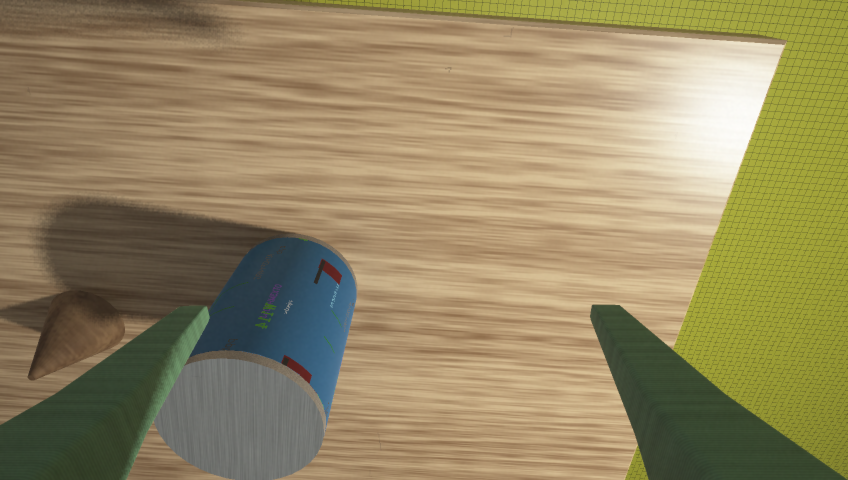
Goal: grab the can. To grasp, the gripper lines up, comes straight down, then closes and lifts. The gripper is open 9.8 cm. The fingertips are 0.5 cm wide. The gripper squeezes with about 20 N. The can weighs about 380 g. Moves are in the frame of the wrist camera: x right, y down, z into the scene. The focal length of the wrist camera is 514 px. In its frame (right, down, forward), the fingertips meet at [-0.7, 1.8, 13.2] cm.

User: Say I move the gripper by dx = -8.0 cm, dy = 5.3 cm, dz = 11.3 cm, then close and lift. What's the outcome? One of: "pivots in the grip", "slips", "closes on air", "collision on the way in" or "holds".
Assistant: holds

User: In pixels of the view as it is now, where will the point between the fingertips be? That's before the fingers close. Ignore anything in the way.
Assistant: [242, 388]

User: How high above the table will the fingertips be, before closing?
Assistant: 8.6 cm
